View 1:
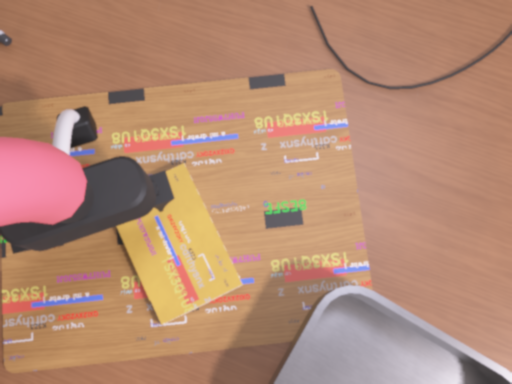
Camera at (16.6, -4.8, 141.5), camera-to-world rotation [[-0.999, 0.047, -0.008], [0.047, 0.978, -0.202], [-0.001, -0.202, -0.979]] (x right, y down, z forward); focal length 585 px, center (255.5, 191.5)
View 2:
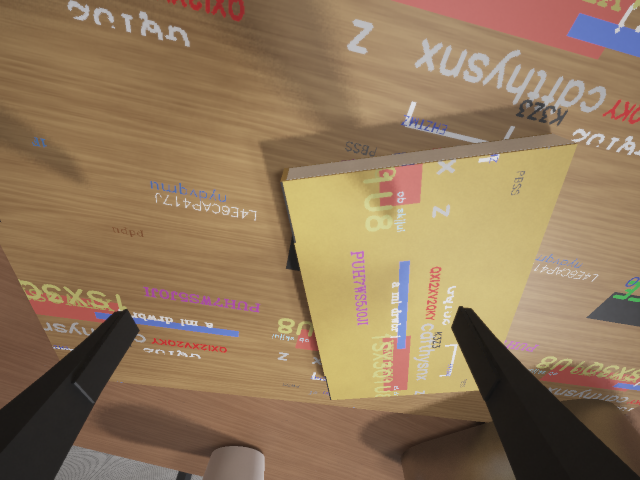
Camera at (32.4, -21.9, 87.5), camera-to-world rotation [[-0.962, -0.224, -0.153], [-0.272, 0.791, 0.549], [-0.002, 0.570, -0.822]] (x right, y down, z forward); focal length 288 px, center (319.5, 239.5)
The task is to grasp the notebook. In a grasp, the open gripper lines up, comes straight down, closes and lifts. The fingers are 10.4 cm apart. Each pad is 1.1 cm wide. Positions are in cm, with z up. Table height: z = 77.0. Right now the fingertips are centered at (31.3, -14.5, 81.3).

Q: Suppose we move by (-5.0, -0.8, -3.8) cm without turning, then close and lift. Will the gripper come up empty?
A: No.
